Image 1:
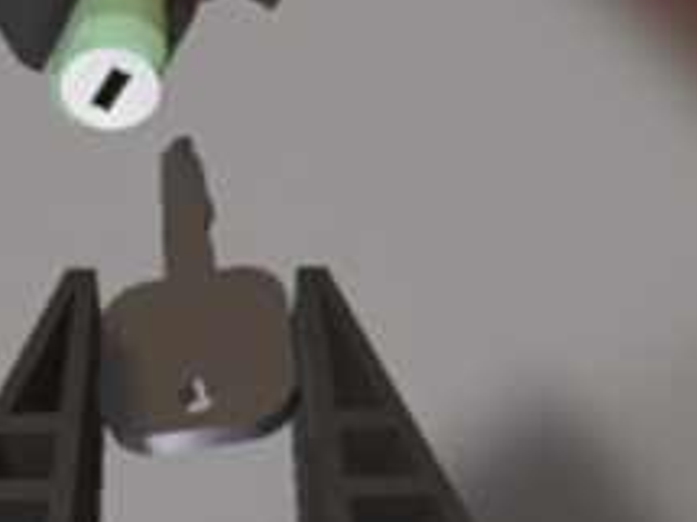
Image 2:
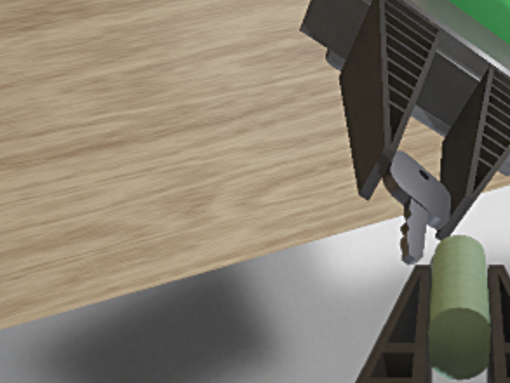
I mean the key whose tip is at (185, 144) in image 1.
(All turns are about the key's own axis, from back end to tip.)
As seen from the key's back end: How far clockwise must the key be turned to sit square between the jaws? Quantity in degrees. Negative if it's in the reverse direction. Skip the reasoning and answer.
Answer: 11
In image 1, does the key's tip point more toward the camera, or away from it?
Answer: Away
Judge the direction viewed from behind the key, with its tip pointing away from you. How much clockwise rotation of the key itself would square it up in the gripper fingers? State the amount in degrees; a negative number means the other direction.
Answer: 11
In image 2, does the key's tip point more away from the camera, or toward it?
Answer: Toward
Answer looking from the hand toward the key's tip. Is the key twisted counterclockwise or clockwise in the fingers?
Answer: Counterclockwise
